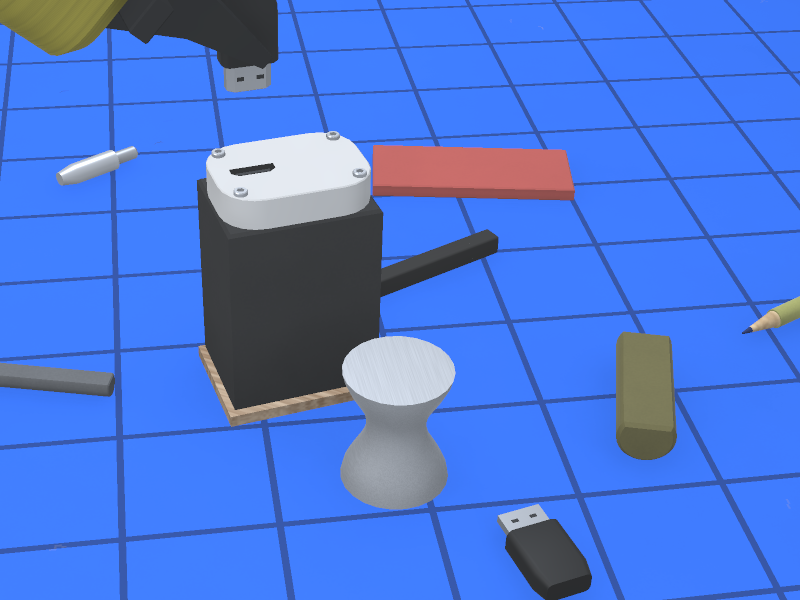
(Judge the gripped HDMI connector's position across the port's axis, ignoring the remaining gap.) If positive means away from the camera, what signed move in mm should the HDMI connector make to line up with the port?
-3 mm
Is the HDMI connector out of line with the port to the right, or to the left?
left
